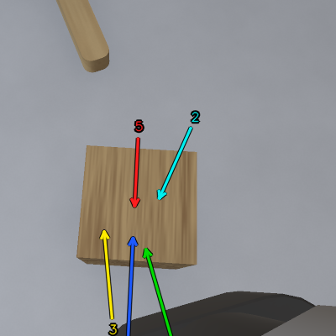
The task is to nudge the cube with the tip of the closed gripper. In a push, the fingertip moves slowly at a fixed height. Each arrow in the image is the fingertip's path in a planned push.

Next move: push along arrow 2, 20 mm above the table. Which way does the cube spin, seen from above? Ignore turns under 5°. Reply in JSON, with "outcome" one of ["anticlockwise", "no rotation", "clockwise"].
{"outcome": "clockwise"}
